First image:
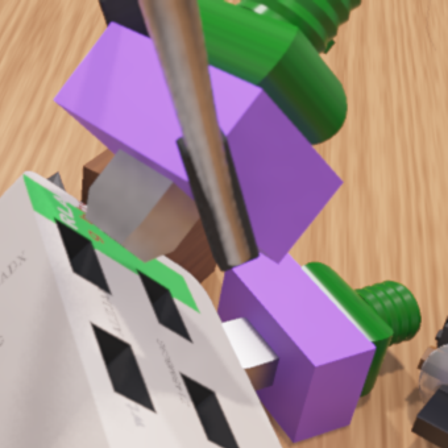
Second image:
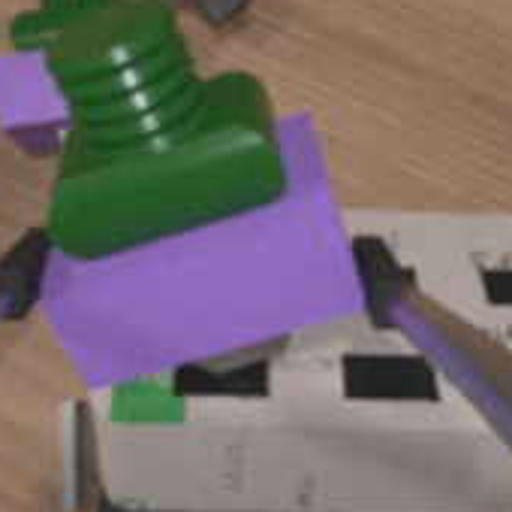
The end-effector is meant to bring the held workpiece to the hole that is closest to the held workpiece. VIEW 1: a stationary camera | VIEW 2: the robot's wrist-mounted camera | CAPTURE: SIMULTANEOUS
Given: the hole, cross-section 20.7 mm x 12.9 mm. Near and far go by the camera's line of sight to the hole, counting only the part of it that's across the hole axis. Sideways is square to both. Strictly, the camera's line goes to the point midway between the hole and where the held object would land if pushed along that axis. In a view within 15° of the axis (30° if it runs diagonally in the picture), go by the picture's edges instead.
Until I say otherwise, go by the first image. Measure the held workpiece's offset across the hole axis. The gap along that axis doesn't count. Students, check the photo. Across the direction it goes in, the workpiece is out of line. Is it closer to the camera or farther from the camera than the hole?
Closer
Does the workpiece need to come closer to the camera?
No.
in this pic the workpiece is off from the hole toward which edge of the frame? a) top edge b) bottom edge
b
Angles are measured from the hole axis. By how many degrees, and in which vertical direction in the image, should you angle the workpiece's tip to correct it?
8° up
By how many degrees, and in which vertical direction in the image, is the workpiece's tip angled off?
8° down
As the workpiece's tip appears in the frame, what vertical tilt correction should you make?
Tip tilted up
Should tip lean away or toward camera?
away
